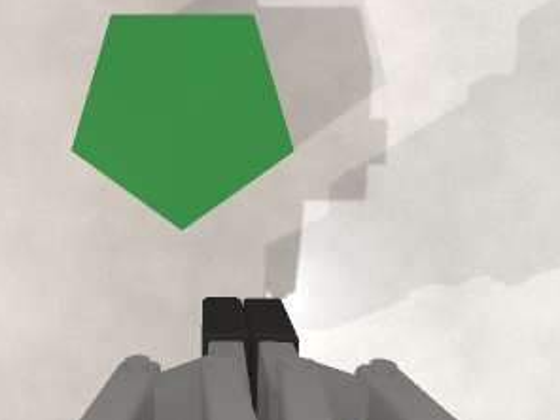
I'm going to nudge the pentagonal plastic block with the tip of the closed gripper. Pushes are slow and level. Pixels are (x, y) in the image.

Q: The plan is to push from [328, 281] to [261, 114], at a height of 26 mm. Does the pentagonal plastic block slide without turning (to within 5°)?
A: No.
